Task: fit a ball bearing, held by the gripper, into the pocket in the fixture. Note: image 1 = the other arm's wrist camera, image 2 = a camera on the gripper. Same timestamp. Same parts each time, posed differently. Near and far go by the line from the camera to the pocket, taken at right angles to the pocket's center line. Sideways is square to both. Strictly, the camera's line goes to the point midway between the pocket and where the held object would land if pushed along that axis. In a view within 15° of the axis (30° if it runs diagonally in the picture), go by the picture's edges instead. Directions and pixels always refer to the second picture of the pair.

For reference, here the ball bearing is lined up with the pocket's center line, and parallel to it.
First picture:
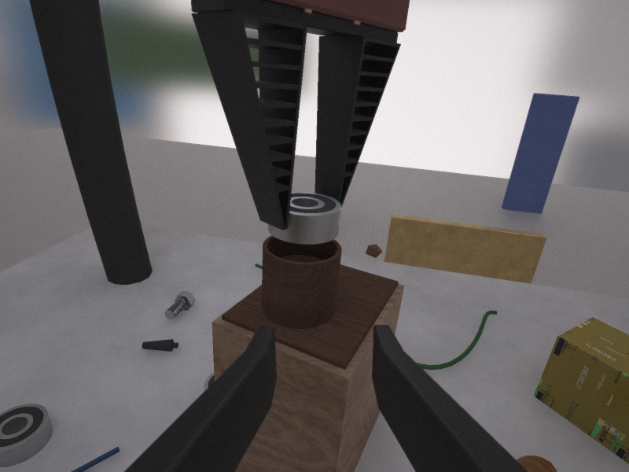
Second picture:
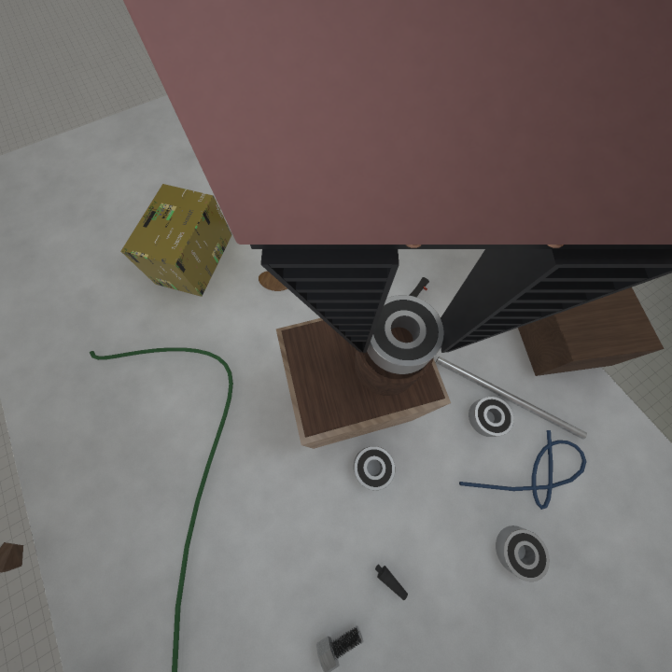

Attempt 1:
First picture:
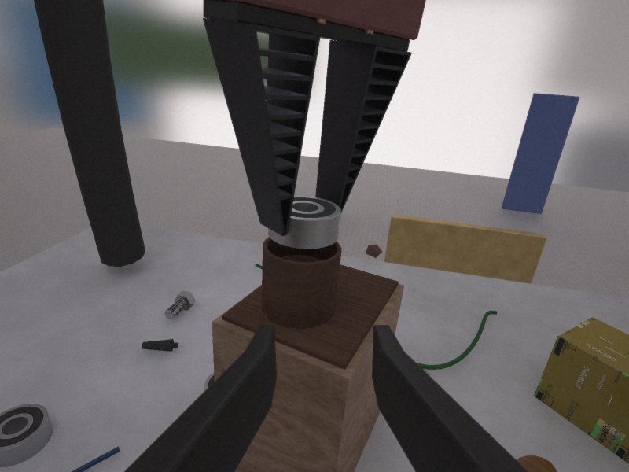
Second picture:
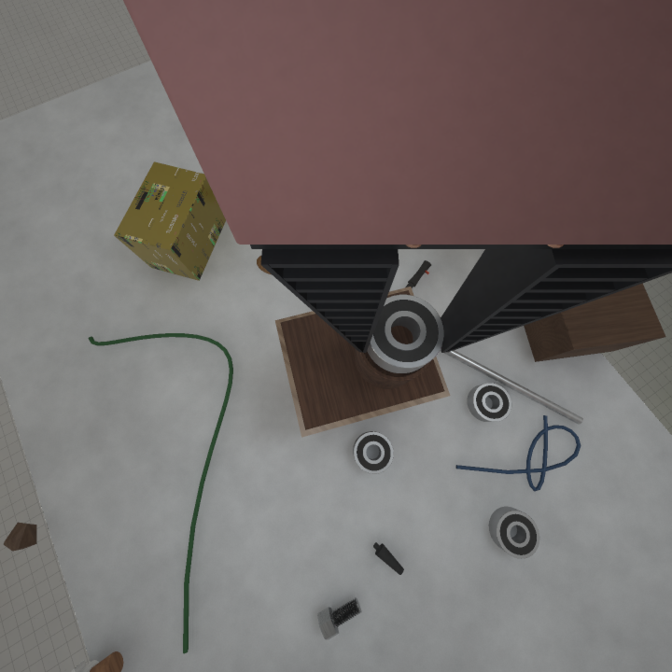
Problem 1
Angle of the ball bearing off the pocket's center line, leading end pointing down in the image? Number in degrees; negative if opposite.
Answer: 0.1

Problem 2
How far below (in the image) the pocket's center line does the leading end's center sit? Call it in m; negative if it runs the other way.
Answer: -0.0001
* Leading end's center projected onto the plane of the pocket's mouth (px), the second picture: [397, 341]
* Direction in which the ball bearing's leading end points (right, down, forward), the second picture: [0.00, 0.28, 0.96]

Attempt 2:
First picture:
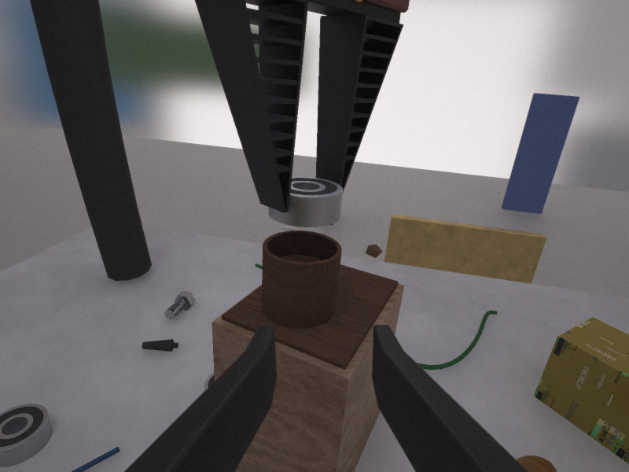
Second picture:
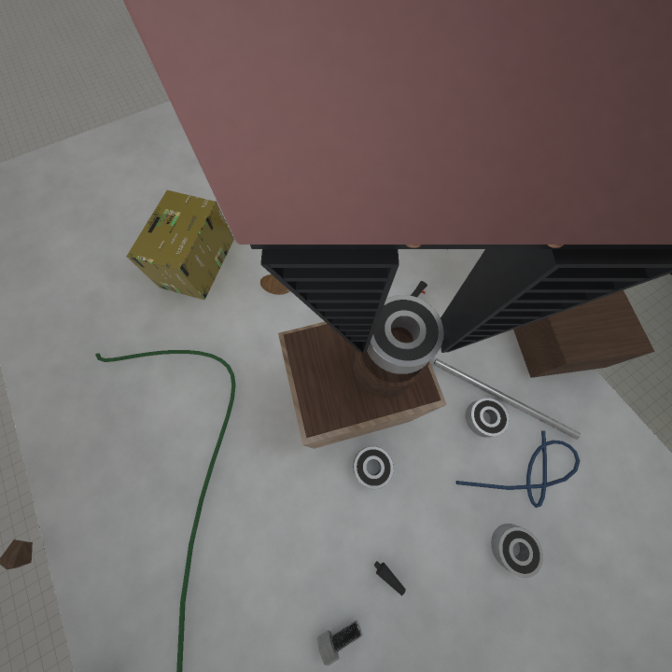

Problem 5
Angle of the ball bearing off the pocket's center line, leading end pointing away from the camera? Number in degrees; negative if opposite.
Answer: 0.5

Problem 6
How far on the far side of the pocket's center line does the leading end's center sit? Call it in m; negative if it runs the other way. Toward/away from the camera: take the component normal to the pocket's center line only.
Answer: -0.0001
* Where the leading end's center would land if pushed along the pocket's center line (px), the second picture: [393, 350]
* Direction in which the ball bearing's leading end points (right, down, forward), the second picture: [0.00, 0.34, 0.94]

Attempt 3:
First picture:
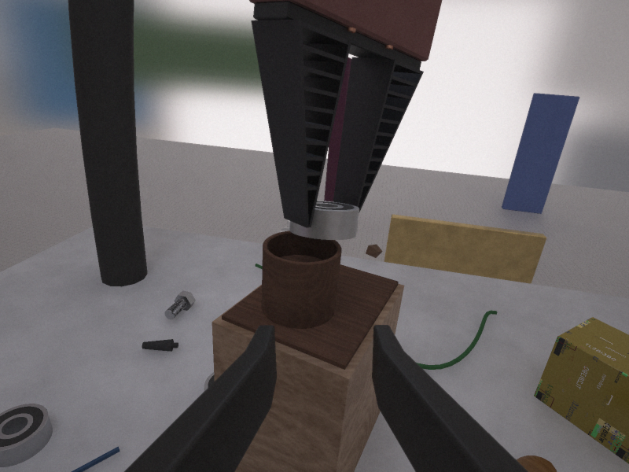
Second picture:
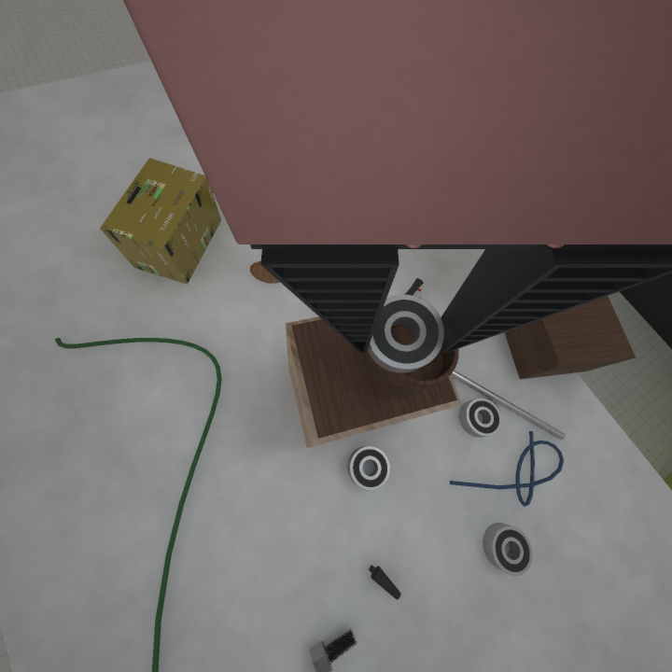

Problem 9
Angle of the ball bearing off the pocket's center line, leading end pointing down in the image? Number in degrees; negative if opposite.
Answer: -7.1

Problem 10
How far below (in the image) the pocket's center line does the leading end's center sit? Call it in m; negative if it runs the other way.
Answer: -0.0026
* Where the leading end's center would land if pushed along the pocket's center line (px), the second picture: [397, 340]
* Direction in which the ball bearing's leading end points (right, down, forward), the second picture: [0.03, 0.22, 0.97]

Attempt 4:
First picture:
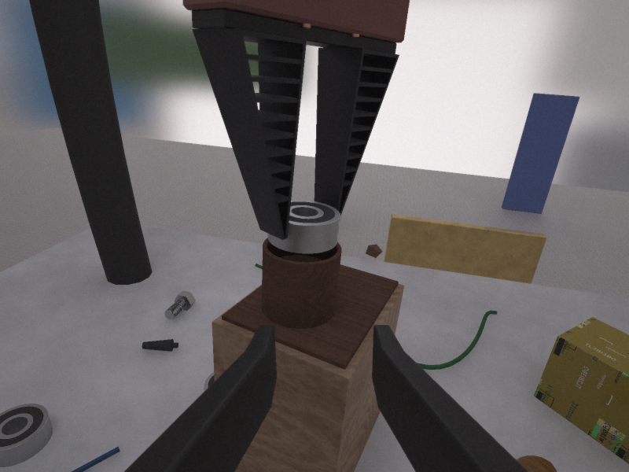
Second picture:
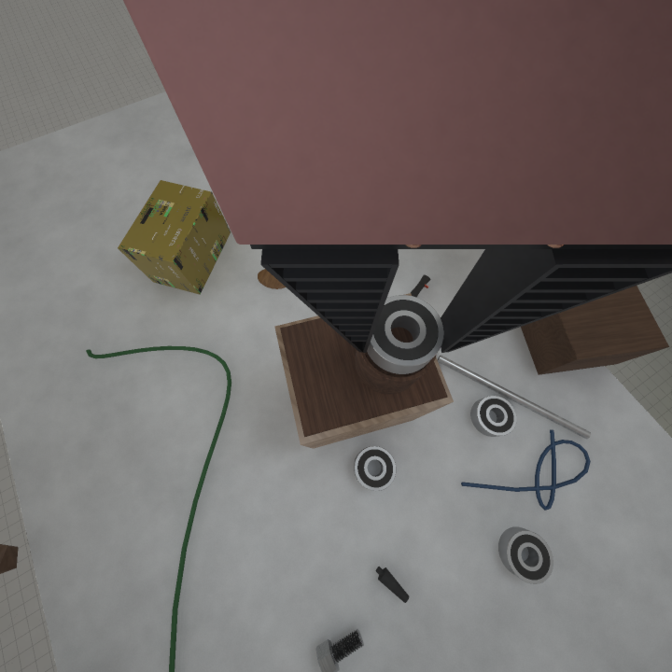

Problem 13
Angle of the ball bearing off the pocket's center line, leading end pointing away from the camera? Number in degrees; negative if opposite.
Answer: -0.3

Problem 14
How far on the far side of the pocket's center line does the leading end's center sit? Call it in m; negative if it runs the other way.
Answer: 0.0000
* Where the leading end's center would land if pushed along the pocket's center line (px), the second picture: [398, 342]
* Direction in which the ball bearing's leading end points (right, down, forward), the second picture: [0.00, 0.36, 0.93]

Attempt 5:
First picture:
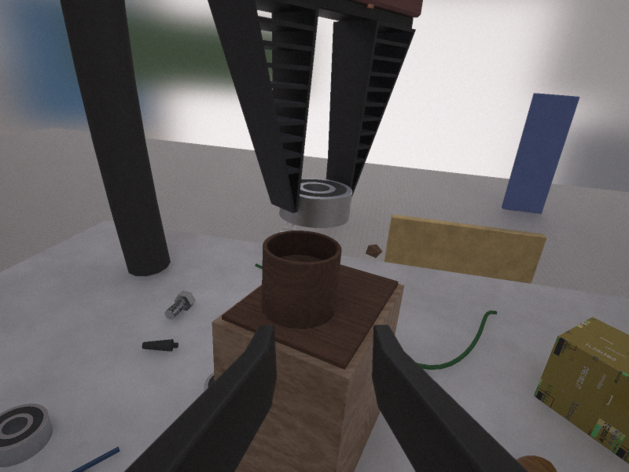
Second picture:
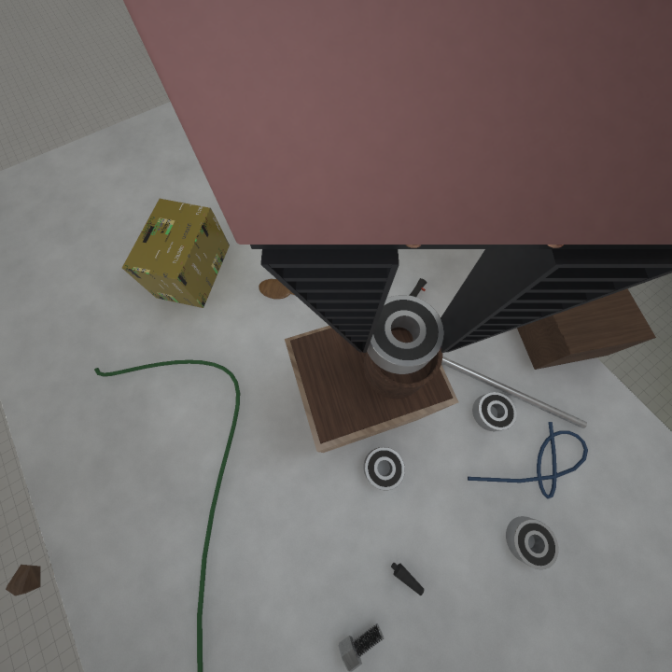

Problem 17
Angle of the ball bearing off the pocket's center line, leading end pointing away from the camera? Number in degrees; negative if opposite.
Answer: 0.0
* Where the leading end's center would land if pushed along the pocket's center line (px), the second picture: [394, 349]
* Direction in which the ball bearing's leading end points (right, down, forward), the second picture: [0.00, 0.35, 0.94]
